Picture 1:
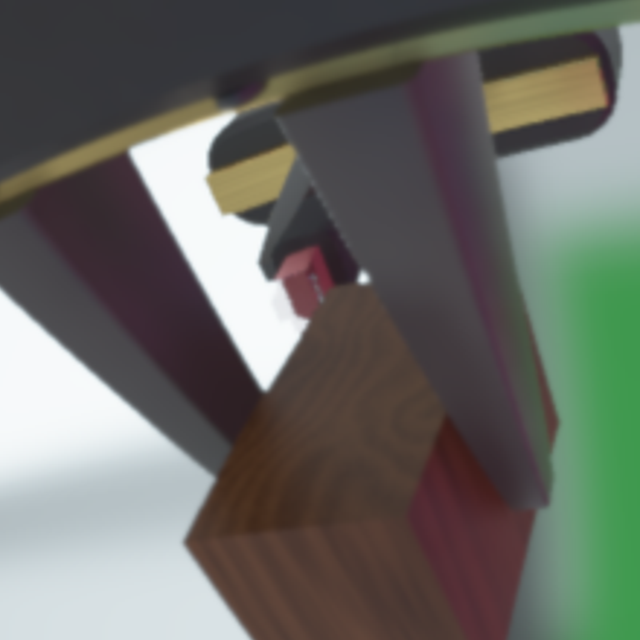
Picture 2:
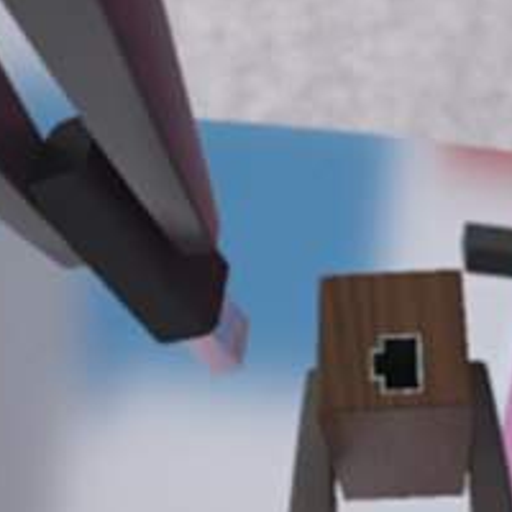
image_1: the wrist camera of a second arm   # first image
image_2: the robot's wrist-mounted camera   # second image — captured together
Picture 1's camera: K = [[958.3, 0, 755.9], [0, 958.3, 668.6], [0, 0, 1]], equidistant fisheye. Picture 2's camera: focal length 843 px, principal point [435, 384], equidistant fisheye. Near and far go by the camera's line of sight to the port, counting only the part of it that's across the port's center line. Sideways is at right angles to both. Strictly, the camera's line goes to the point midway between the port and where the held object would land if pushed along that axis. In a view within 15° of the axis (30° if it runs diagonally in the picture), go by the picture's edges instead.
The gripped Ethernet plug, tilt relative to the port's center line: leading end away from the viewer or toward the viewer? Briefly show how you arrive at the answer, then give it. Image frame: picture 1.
Leading end at [300, 302]
30 mm back along its center line: [323, 252]
If it were straight, that would be at [354, 226]
The difference has a component of 33.6 px away from the viewer
At about 3.9 px/mm, that's 33.6 / 3.9 = 8.6 mm
Its rear end leans asin(8.6 / 30) = 17° that way, so its leading end points toward the viewer
=> Toward
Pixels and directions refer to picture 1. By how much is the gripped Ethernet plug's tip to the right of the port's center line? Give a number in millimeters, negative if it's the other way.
-24.2
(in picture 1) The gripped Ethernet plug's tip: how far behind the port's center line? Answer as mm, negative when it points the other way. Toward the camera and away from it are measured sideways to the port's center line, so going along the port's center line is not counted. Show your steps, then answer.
Picture 1: leading end at [300, 302], port at [446, 319]
Picture 2: leading end at [231, 348], port at [400, 363]
Let g be the gap along the axis, d the offset away from picture 1's camera, and s the offset to the right in picture 1
s ≈ -24.2 mm
In picture 1 it looks -7.9 mm out along the axis: 0.6 g - 0.8 d - 0.1 s = -7.9
In picture 2 it looks 5.8 mm out along the axis: 0.46 g + 0.65 d + 0.61 s = 5.8
Solving: g = 12.9 mm, d = 22.5 mm
=> 22.5
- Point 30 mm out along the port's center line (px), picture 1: [488, 234]
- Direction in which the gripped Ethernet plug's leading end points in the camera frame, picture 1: [0.25, 0.68, -0.69]
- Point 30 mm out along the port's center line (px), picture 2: [394, 285]
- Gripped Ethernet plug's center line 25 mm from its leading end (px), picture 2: [166, 270]
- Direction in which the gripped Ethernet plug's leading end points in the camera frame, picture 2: [0.29, 0.52, 0.81]
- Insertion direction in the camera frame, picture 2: [0.00, 0.44, 0.90]
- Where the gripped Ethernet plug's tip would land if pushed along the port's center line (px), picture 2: [244, 377]
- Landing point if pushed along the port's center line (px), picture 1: [274, 342]
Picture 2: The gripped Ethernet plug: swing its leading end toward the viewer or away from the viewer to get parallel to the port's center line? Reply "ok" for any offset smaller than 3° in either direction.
Away
